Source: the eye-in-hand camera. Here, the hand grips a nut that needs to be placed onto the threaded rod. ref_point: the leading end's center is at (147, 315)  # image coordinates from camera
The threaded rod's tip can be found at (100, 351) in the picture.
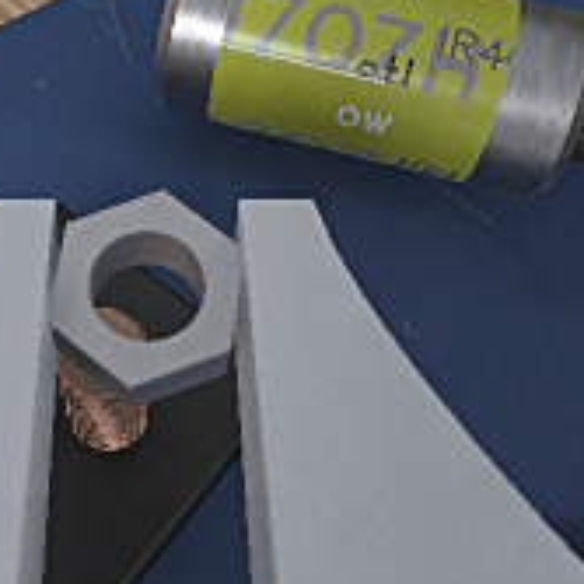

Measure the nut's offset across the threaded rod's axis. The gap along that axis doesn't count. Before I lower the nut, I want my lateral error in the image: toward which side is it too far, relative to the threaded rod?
The right.
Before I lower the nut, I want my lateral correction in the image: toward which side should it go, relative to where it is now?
The left.
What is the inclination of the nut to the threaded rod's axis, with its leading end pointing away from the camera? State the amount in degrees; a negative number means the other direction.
0
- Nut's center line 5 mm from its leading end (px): (147, 298)
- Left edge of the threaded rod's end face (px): (53, 355)
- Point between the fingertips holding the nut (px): (146, 246)
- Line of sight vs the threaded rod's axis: 16°
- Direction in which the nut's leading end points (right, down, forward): [0.00, 0.35, 0.94]
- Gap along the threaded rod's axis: 9.3 mm
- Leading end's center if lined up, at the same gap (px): (96, 324)
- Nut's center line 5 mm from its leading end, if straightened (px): (147, 298)
